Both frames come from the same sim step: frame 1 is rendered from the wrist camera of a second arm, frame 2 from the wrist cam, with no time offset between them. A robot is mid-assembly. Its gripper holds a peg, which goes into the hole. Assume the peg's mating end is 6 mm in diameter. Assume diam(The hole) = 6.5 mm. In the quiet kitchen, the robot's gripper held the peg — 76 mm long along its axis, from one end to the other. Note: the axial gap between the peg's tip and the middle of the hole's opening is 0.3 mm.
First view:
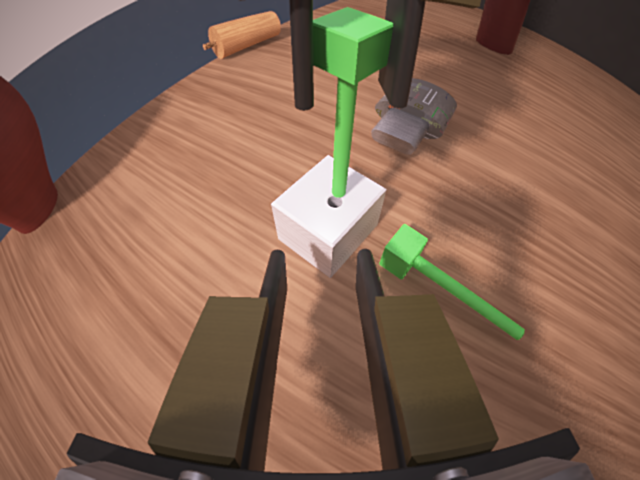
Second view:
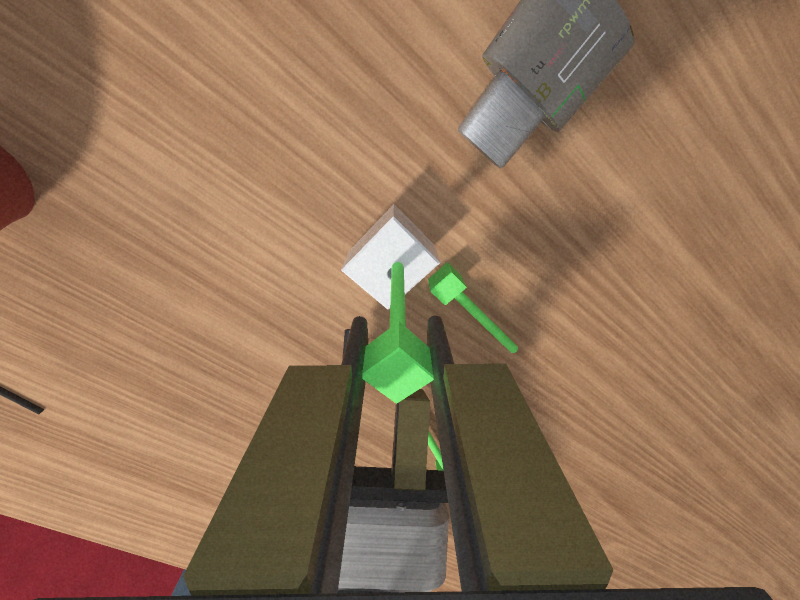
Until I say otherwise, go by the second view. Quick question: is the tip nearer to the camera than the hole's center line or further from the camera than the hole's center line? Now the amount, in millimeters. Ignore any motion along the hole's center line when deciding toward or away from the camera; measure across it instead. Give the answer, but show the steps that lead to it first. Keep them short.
The second view: tip at (397, 266), hole at (393, 274)
The first view: tip at (338, 192), hole at (335, 201)
Let g be the gap along the axis, d the offset away from the second view's camera, and s the offset to the right in the second view
s ≈ 1.9 mm
In the second view it looks -3.6 mm out along the axis: 0.4 g + 0.92 d - 0.01 s = -3.6
In the first view it looks 3.5 mm out along the axis: 0.62 g - 0.78 d + 0.11 s = 3.5
Solving: g = 0.3 mm, d = -4.0 mm
So: Nearer, 4.0 mm
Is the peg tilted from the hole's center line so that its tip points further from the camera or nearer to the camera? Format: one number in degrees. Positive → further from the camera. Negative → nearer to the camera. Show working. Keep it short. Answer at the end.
Tip at (397, 266)
50 mm back along its center line: (397, 326)
If it were straight, that would be at (398, 319)
The difference has a component of 7.2 px further from the camera
At about 2.35 px/mm, that's 7.2 / 2.35 = 3.1 mm
Its rear end leans asin(3.1 / 50) = 4° that way, so its tip points nearer to the camera
So: -4
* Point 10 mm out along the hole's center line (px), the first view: (335, 185)
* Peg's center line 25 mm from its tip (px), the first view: (342, 152)
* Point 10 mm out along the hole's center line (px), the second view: (393, 282)
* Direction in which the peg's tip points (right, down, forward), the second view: [-0.01, -0.52, 0.85]
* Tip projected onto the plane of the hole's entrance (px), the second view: (397, 266)
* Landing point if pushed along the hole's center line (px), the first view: (338, 193)
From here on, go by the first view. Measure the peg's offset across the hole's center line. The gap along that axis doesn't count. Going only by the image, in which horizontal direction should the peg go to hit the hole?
Leftward
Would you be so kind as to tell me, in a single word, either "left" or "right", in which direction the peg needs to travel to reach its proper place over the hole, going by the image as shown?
left
